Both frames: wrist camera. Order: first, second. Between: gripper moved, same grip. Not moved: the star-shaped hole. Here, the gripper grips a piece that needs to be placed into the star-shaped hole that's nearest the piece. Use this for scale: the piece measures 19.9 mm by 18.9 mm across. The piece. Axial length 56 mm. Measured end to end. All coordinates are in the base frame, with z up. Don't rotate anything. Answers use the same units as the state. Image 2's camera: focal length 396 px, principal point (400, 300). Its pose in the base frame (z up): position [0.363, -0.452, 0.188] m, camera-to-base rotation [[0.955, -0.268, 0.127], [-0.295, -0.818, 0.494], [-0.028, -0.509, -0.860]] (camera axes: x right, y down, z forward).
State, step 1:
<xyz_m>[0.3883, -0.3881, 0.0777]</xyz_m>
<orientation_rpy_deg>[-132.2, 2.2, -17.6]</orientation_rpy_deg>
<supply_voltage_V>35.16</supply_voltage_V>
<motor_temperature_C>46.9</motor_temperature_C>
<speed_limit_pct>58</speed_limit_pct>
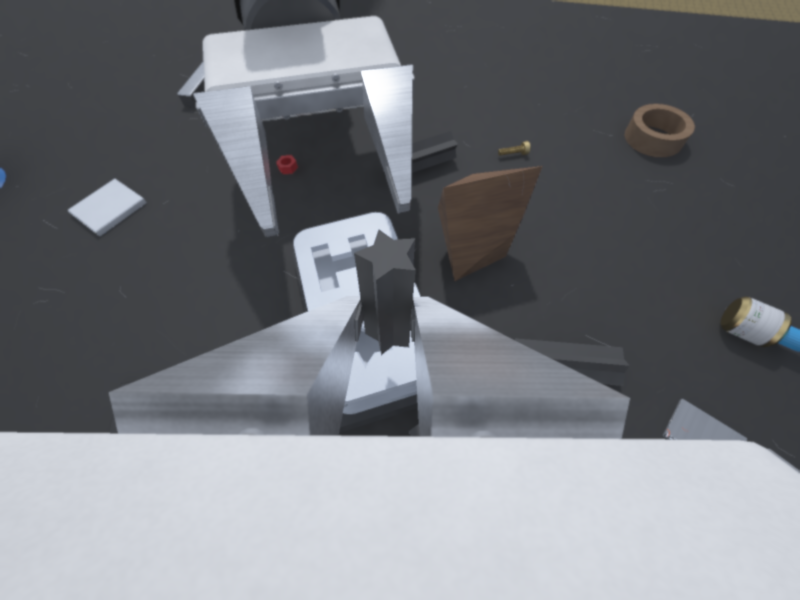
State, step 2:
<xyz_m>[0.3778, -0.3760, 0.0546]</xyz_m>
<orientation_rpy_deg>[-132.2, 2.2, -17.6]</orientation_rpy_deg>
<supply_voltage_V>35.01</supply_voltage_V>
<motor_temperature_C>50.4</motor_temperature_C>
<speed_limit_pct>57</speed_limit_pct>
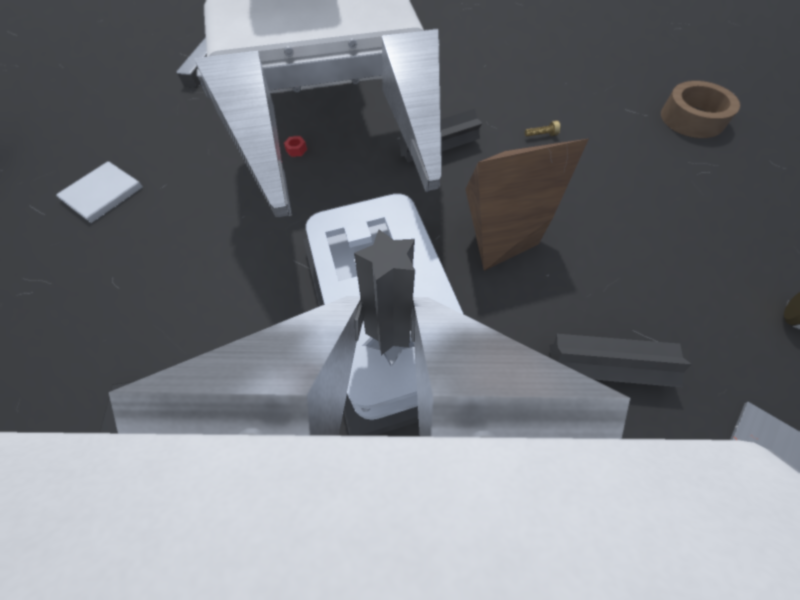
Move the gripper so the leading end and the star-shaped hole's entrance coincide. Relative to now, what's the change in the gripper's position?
[0.0011, -0.0001, -0.0031]

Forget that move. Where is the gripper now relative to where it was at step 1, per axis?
[-0.0105, 0.0121, -0.0231]
